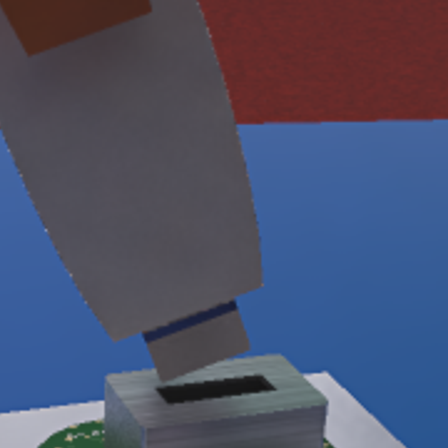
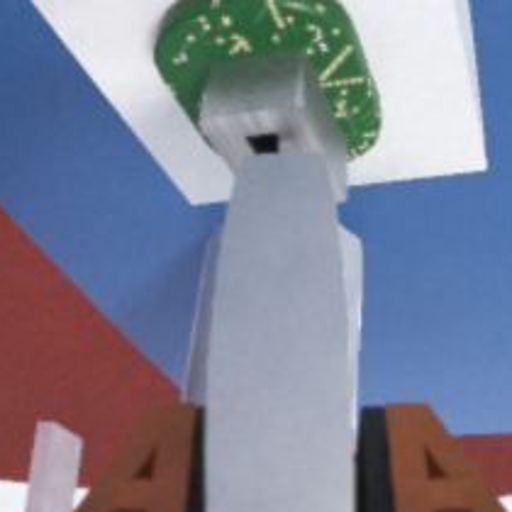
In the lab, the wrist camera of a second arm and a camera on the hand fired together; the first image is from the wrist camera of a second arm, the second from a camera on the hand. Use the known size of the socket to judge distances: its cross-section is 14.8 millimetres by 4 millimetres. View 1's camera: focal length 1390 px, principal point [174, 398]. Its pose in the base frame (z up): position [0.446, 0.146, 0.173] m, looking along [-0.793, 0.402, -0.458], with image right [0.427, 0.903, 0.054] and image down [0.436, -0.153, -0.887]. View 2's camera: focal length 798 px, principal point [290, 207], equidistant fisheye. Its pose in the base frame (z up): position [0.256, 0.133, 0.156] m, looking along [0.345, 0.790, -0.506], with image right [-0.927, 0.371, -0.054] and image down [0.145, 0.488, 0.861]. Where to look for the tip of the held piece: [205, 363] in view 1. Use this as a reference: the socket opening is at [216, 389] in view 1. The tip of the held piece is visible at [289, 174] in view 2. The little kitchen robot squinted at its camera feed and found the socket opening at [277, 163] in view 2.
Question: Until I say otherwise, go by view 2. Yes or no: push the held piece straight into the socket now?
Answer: No. Swing the held piece's back end 22° away from the camera, pivoting on its tip. Turn it 12° counterclockwise, as seen from its back end. Move the held piece 2.0 mm left and 1.5 mm away from the camera. Then push it straight in.

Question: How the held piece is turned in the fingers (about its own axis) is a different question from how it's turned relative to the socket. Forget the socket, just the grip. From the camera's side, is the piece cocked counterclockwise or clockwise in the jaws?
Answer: counterclockwise
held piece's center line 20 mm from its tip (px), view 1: [156, 229]
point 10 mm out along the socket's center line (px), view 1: [221, 321]
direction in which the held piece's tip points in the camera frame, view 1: [0.32, 0.85, 0.41]
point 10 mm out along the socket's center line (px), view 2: [273, 220]
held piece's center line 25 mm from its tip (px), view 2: [289, 288]
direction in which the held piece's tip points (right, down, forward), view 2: [0.00, -0.61, 0.79]
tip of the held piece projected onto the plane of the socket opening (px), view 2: [290, 159]
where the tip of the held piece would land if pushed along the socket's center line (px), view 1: [204, 381]
